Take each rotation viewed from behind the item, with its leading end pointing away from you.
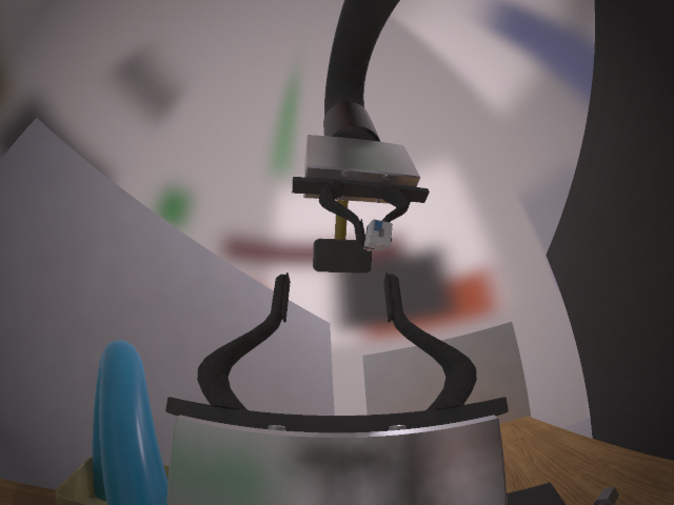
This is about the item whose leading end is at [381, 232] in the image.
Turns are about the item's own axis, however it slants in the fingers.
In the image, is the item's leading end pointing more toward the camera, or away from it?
toward

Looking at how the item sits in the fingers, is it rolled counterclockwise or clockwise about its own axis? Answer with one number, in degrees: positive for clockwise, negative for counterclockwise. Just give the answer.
-8.5
